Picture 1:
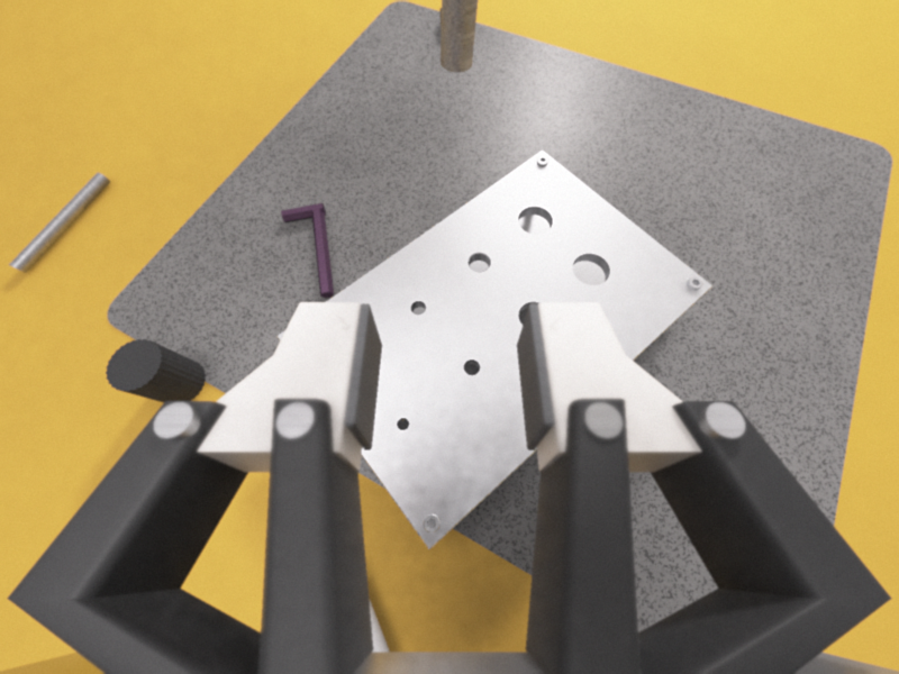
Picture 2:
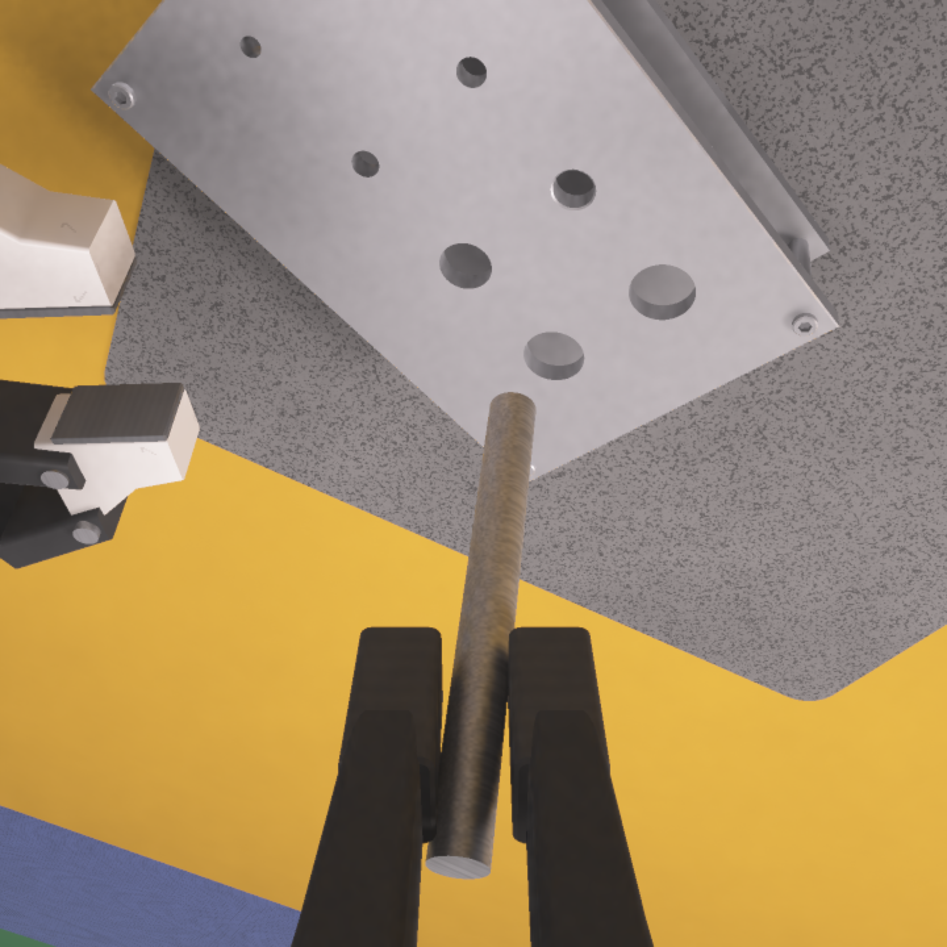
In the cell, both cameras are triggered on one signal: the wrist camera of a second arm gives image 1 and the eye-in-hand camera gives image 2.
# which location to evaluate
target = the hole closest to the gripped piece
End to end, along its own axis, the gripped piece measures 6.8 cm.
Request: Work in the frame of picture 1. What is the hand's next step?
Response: Swing the gripped piece's rear end 4° left and 4° towards the camera, pivoting on its tip. Move the gripped piece 8.8 mm right and 0.8 mm away from the camera. Then guide it straight in.
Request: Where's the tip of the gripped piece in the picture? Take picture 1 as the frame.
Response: [456, 62]
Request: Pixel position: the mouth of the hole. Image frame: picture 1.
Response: [479, 262]
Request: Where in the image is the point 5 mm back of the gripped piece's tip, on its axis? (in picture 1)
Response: [457, 36]
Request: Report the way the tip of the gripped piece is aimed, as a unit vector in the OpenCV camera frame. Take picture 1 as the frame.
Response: [-0.05, 0.42, 0.91]
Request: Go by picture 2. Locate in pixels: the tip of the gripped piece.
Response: [512, 408]
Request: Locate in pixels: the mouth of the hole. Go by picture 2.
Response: [573, 190]
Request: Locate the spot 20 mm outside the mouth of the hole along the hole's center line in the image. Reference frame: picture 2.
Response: [562, 241]
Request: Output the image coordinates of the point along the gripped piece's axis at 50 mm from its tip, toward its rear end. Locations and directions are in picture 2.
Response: [476, 714]
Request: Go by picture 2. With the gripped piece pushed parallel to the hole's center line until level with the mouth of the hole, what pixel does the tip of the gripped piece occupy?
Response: [572, 151]
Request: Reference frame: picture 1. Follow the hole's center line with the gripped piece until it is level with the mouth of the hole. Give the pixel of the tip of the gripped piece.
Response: [458, 263]
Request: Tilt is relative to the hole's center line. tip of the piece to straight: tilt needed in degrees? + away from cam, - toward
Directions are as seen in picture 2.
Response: +3°
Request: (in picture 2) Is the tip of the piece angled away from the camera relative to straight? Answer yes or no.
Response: no
